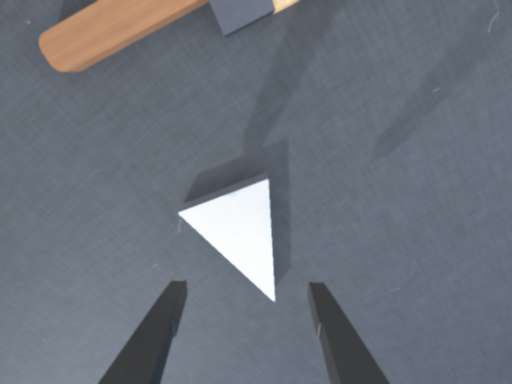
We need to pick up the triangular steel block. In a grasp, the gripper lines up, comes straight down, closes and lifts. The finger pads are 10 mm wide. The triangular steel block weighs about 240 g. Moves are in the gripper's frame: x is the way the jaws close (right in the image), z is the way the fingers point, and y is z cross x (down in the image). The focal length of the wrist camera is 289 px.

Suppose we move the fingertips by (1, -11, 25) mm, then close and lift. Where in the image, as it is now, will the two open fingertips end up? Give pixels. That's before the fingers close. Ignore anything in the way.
(196, 244) and (304, 246)

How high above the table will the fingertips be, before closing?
15 mm

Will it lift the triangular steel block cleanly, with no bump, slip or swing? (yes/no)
no

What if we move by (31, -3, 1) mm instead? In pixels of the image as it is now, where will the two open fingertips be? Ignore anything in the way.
(243, 282) and (363, 283)

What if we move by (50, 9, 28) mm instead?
(272, 268) and (373, 269)

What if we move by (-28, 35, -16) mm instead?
(133, 357) and (255, 358)
